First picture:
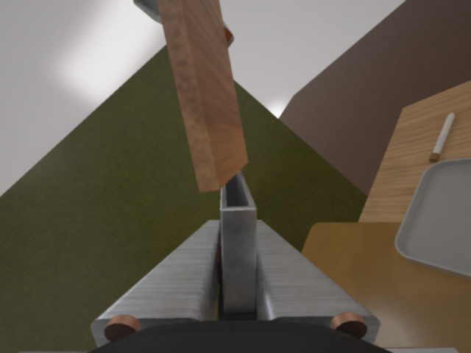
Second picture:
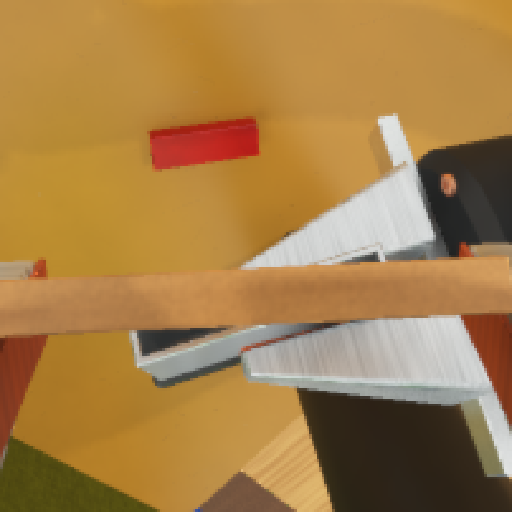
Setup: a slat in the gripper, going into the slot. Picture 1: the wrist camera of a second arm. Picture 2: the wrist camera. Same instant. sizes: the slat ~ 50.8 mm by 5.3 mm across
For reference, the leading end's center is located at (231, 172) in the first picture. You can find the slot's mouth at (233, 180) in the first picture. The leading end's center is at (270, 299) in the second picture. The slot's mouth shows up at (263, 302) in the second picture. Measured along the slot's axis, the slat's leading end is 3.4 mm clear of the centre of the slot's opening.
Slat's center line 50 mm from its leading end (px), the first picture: (203, 25)
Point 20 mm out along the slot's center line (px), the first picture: (232, 126)
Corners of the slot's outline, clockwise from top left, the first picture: (225, 167), (236, 167), (249, 205), (226, 206)
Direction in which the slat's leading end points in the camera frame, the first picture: [0.19, 0.97, 0.15]
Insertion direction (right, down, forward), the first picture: [0.01, 0.98, 0.22]
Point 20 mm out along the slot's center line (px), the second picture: (261, 280)
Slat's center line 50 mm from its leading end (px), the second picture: (258, 298)
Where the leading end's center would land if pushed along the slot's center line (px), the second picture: (270, 302)
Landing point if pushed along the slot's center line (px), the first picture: (232, 181)
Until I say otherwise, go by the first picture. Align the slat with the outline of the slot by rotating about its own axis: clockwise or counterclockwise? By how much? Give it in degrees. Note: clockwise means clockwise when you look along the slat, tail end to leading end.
Counterclockwise, 15°
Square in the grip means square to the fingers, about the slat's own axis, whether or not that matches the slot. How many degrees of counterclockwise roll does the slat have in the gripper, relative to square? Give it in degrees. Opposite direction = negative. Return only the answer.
0
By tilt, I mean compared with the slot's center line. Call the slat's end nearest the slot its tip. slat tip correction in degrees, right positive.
-10
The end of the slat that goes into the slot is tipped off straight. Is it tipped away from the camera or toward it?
toward
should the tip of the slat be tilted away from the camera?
yes
